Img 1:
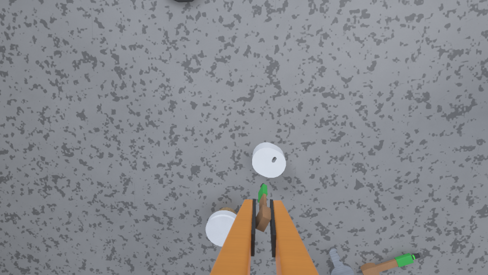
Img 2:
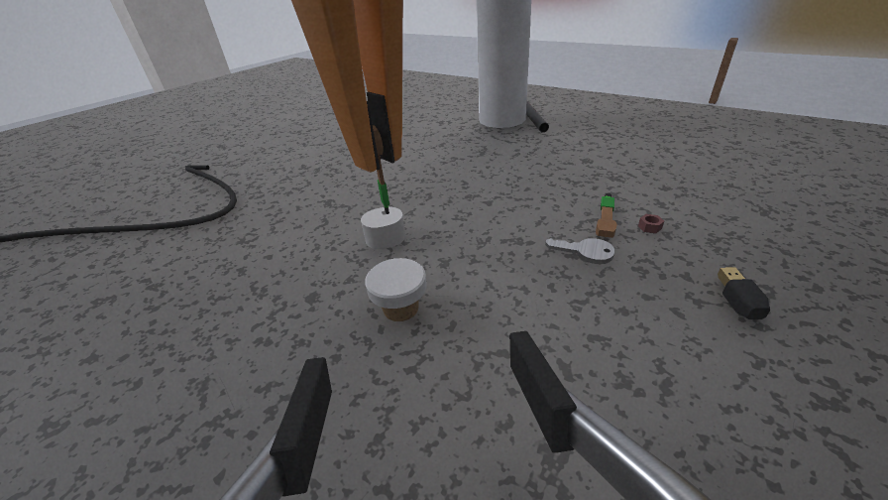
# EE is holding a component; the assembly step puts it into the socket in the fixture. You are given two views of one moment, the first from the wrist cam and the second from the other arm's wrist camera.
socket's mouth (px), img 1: (274, 159)
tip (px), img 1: (262, 185)
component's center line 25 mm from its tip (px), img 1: (262, 200)
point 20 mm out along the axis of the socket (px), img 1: (275, 168)
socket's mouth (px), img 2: (384, 212)
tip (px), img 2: (387, 212)
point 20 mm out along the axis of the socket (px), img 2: (379, 186)
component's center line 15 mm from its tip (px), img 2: (383, 191)
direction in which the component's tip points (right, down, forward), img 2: [0.07, 0.80, 0.60]
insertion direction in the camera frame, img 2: [0.06, 0.80, 0.60]
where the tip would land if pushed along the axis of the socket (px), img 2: (389, 227)
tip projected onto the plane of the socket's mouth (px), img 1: (262, 179)

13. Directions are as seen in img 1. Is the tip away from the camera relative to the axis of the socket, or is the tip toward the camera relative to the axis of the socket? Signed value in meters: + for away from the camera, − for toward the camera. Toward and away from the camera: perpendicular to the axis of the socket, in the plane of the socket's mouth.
0.0166

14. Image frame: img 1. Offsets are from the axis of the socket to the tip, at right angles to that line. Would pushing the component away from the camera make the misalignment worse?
Yes

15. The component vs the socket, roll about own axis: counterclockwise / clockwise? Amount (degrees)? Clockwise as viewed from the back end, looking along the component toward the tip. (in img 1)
Unclear from this view: somewhere between 22° clockwise and 22° counterclockwise. A closer look or another angle would help.

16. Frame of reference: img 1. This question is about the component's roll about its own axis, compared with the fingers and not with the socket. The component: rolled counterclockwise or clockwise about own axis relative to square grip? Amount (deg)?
Hard to tell from this view: probably between 47° clockwise and 3° clockwise. I'd look again from closer, or from another side.

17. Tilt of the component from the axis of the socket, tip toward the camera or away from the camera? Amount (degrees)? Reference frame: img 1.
0°

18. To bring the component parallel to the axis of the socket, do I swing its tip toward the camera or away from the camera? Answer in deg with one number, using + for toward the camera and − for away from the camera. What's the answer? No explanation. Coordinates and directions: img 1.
0

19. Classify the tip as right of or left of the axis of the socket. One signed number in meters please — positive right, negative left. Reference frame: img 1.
-0.0113

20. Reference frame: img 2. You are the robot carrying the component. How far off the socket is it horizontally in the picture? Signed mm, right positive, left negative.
+2.1 mm

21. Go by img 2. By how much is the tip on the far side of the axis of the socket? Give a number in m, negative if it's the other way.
-0.0199

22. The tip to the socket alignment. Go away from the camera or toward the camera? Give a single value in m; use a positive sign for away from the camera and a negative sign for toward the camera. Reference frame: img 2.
0.0199
